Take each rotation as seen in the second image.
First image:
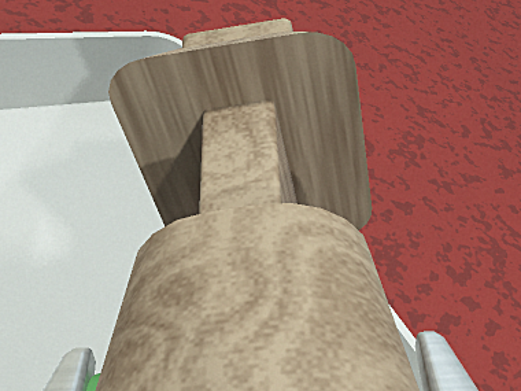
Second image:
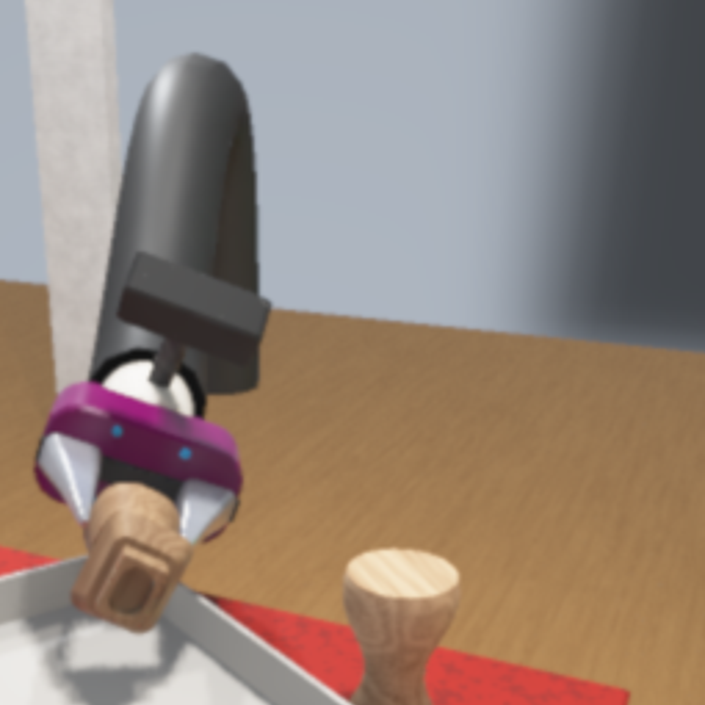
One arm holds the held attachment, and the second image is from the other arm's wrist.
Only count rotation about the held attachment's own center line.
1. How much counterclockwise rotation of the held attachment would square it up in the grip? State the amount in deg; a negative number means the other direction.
8
